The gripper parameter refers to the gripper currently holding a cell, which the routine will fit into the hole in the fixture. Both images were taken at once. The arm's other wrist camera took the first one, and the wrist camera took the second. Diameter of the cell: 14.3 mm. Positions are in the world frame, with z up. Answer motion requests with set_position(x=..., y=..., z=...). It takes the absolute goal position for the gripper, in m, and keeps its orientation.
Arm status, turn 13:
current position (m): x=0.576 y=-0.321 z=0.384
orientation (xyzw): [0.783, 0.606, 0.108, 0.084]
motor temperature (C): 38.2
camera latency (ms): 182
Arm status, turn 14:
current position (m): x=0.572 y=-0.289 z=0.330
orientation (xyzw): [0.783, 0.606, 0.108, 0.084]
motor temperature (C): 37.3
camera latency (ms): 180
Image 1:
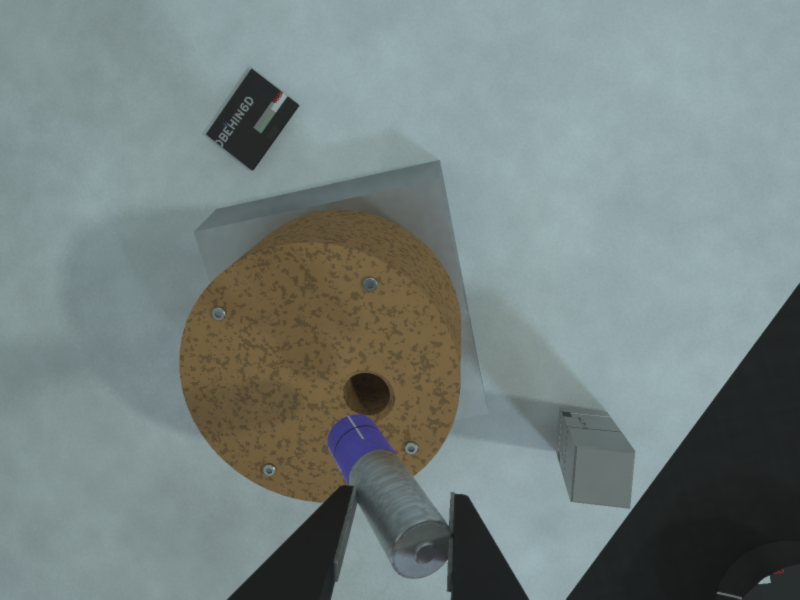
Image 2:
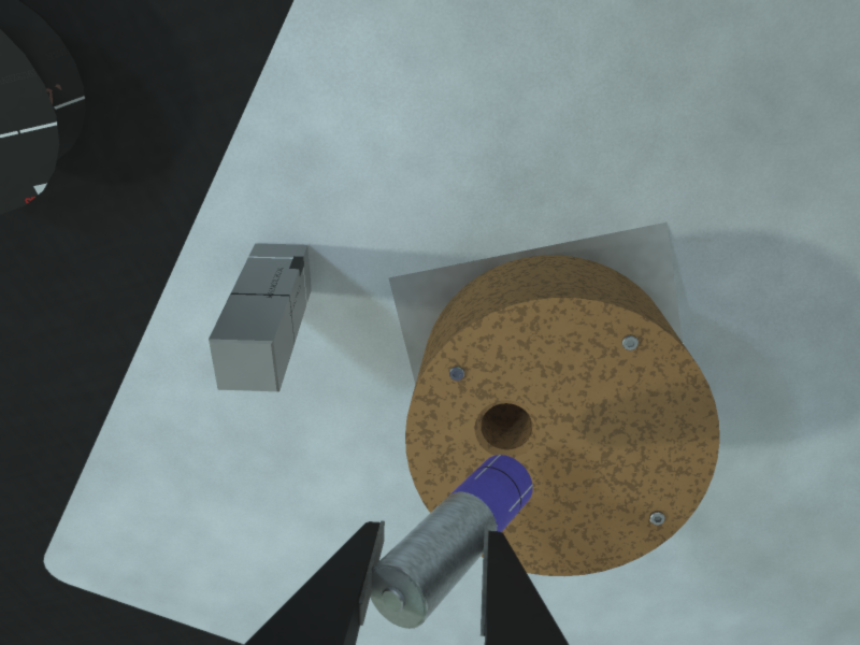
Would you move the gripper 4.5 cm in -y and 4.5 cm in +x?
set_position(x=0.617, y=-0.334, z=0.330)
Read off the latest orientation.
[0.783, 0.606, 0.108, 0.084]
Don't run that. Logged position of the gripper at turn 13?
x=0.576 y=-0.321 z=0.384
